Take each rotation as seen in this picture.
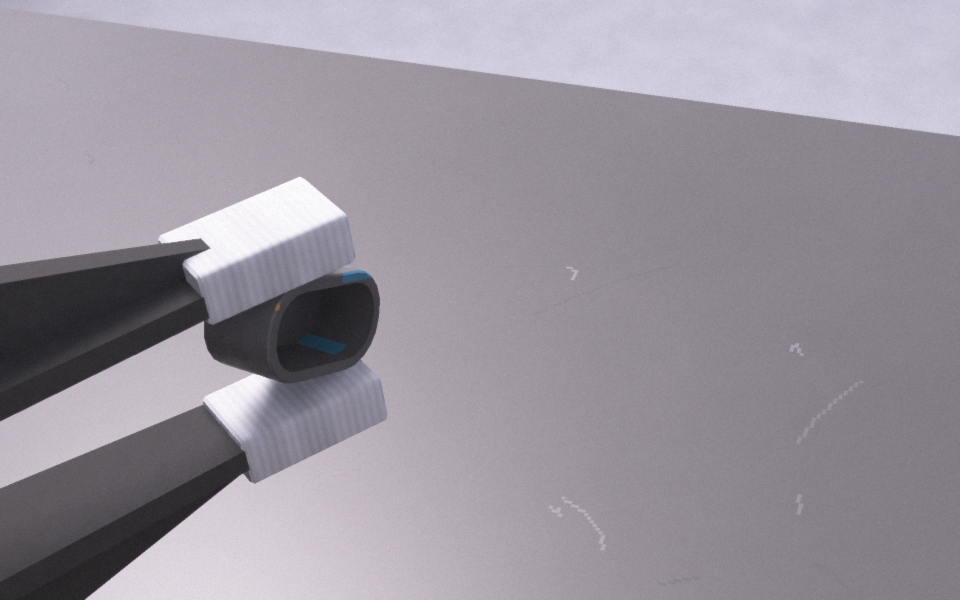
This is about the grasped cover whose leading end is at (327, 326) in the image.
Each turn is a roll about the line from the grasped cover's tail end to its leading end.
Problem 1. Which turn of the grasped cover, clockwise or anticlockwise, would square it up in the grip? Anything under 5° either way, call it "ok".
Anticlockwise
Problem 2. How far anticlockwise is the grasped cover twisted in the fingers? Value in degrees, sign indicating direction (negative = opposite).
-26
